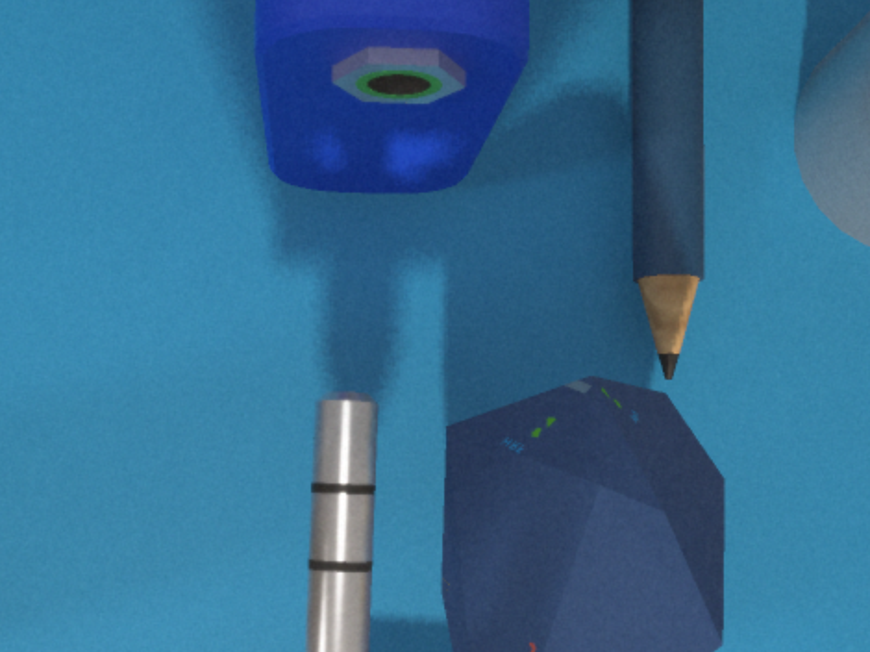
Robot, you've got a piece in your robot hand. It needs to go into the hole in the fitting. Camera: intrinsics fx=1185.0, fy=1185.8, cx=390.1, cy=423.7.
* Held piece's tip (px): (346, 393)
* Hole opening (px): (398, 84)
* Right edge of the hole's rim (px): (430, 85)
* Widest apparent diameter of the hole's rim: 64 px
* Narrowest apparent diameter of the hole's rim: 21 px
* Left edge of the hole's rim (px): (366, 84)
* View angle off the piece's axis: 85°
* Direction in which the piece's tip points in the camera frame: [0.04, -1.00, 0.06]
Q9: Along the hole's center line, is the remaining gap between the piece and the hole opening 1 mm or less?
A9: No
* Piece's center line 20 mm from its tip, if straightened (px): (343, 595)
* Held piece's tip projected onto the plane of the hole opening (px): (352, 63)
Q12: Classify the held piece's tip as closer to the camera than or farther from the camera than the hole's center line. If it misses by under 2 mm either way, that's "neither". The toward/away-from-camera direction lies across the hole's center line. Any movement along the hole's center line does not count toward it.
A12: Closer
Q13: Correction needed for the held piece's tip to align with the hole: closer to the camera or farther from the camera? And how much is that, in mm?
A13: Farther, 6.2 mm
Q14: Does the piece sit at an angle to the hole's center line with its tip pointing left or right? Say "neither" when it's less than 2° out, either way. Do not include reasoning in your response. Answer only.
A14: neither
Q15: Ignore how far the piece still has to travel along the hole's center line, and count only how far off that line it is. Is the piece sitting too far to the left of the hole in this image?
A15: Yes
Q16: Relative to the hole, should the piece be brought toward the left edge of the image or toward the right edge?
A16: It should be brought toward the right edge.
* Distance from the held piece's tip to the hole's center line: 7.9 mm
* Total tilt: 2°
